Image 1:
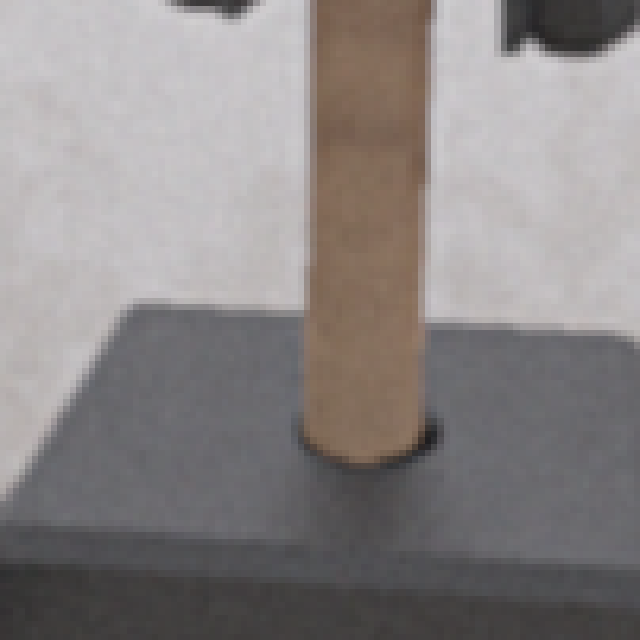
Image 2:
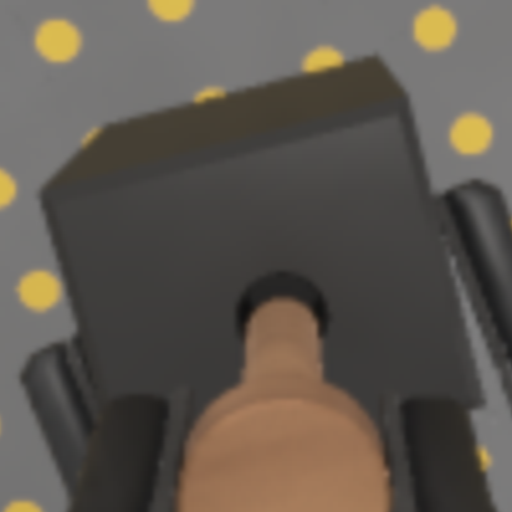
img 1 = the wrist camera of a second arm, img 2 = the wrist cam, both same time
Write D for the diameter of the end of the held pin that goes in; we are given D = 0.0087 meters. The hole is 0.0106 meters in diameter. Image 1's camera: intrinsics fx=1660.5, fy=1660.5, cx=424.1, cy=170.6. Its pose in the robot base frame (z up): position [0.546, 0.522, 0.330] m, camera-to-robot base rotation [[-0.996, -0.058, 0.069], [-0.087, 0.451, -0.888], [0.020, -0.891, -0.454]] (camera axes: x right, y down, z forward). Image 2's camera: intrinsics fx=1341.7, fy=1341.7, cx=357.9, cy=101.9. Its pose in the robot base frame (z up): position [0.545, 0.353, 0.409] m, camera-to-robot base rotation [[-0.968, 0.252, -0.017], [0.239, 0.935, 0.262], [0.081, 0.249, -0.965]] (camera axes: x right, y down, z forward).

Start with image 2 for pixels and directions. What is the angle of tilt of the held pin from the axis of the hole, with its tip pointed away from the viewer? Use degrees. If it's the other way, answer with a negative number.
-1.1

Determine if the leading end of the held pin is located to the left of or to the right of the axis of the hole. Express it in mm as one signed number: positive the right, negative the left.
0

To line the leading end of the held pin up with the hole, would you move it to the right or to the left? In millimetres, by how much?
0 mm

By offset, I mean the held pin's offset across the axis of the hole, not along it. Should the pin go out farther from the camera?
No
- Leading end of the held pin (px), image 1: [361, 436]
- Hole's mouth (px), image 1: [368, 429]
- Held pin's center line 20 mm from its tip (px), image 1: [368, 188]
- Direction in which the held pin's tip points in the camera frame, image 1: [-0.04, 0.94, 0.35]
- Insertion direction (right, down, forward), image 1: [-0.03, 0.94, 0.33]
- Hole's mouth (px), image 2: [282, 318]
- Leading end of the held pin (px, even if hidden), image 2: [282, 331]
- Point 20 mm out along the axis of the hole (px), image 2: [280, 369]
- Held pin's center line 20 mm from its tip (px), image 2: [283, 388]
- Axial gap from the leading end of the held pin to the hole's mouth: 0 mm
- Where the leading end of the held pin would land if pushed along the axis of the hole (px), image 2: [282, 331]
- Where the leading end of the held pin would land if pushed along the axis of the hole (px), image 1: [361, 438]

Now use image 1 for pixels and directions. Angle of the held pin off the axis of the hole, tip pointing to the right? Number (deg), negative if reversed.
-0.2

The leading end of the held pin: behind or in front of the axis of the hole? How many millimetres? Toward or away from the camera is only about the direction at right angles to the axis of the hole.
2 mm in front
